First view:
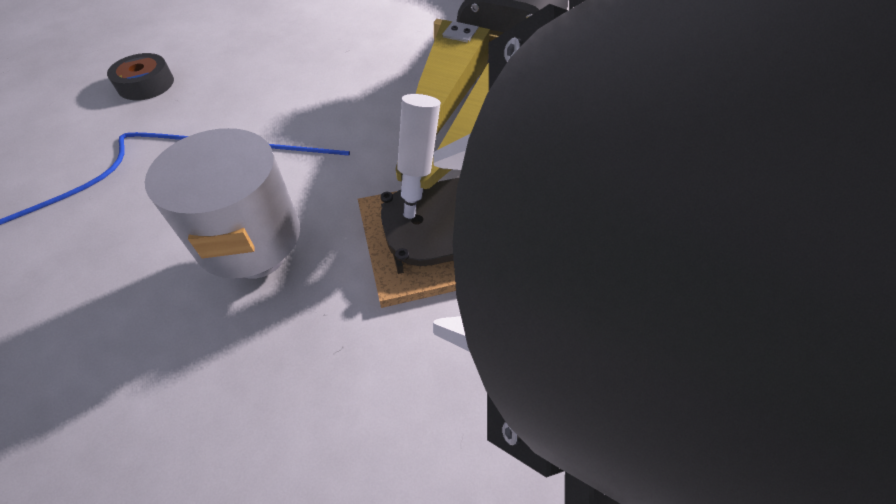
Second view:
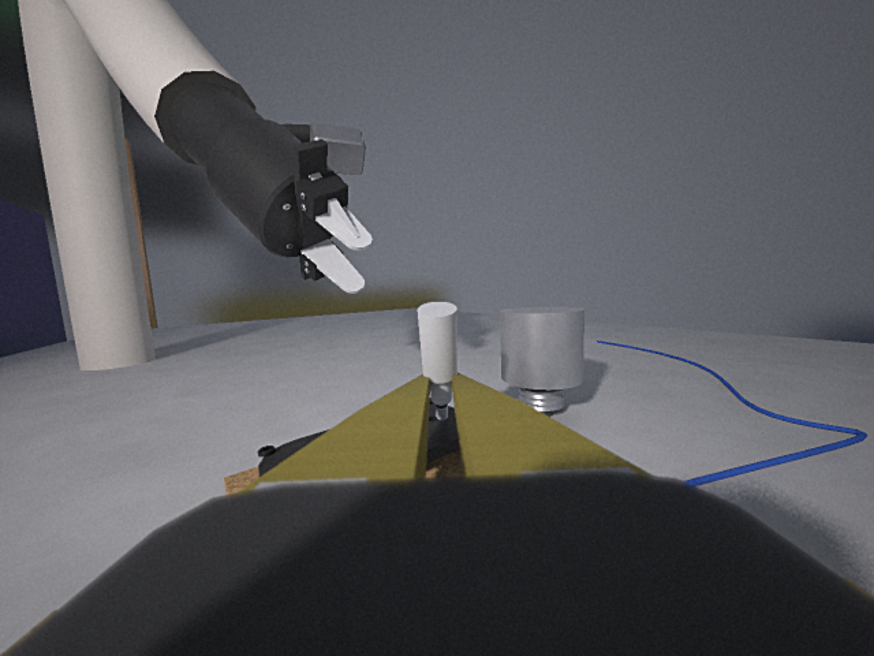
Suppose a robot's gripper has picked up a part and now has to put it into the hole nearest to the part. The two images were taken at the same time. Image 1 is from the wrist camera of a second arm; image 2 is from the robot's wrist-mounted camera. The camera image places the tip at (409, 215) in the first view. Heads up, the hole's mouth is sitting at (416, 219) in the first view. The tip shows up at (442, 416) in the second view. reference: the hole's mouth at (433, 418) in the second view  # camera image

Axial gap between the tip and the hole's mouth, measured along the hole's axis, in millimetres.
1 mm
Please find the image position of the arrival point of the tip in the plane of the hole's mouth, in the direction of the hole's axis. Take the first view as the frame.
(409, 216)
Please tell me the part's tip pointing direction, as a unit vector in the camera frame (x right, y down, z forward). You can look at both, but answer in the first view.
[-0.13, 0.80, 0.58]
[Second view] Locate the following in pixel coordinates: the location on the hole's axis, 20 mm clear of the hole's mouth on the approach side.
(432, 380)
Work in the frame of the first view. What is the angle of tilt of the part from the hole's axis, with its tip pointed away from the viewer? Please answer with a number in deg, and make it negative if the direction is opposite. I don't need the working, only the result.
-17
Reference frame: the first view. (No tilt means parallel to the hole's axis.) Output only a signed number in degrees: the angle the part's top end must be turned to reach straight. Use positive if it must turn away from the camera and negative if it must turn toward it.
-17
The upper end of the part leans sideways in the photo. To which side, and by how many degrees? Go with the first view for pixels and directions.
Right, 9°
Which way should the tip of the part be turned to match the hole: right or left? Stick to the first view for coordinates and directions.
Right
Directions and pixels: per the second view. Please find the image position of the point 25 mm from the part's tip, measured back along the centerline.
(440, 374)
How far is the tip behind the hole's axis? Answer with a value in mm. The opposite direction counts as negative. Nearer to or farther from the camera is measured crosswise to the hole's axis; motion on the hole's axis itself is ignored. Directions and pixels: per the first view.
+2
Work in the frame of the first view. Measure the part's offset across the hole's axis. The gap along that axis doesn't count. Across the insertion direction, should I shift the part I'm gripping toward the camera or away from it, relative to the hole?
I should shift it toward the camera.
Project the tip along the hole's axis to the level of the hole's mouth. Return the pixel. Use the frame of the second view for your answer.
(442, 418)
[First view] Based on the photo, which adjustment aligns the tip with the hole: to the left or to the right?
Right
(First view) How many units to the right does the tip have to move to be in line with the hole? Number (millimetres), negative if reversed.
+4
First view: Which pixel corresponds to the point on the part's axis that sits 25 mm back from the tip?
(413, 170)
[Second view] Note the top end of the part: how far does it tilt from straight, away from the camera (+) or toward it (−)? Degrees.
-19°
